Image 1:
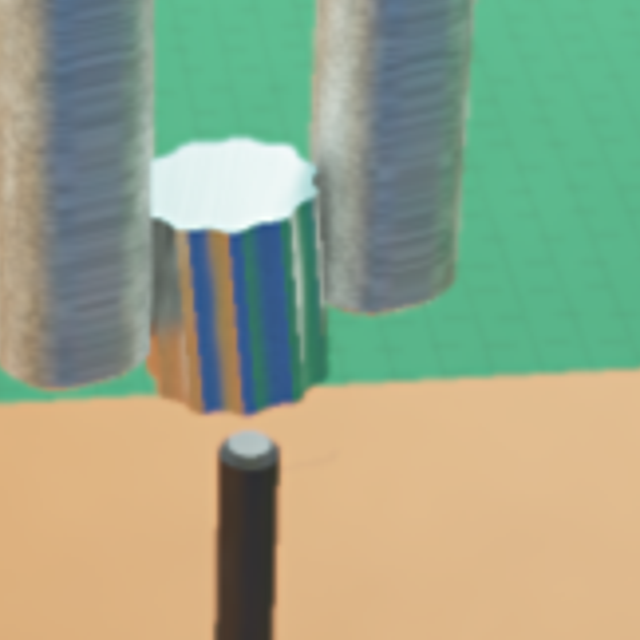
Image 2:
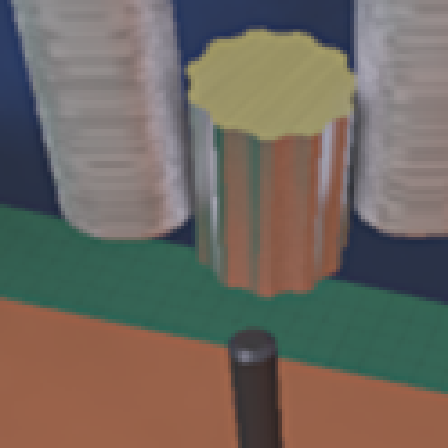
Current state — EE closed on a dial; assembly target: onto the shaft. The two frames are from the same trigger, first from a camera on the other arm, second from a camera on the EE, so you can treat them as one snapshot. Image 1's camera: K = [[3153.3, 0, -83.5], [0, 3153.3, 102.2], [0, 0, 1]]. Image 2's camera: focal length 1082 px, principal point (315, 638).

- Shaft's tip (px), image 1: (249, 443)
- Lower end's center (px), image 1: (239, 366)
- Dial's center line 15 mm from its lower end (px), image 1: (226, 204)
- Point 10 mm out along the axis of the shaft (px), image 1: (252, 342)
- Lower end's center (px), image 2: (270, 242)
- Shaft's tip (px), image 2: (251, 339)
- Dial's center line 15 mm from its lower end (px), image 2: (272, 102)
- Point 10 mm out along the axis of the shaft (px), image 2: (244, 259)
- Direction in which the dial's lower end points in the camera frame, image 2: [-0.05, 0.48, 0.88]
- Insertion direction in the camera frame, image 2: [0.02, 0.54, 0.84]
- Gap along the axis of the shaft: 9.9 mm
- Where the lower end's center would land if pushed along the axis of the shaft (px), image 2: (275, 322)
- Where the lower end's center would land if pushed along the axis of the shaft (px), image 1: (237, 467)
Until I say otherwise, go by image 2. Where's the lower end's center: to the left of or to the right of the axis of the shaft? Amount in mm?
Right, 2.6 mm
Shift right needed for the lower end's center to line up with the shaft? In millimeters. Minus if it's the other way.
-2.6
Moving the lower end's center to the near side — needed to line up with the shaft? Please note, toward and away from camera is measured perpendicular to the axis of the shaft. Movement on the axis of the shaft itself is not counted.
Yes
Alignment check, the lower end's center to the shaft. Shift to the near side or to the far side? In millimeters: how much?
Near side, 2.4 mm
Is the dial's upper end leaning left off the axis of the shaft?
No
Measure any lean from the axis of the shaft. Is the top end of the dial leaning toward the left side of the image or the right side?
Right side
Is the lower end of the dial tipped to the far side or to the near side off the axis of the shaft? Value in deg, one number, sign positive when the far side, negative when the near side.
+4
